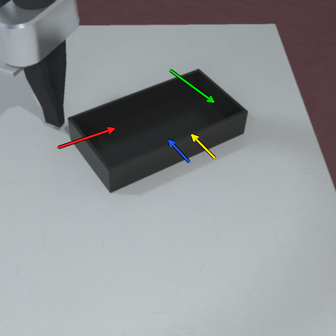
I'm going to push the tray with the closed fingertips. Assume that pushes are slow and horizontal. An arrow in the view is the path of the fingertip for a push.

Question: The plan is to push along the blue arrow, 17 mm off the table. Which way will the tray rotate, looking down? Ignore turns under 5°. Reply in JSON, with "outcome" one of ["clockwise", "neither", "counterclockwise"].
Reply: {"outcome": "neither"}
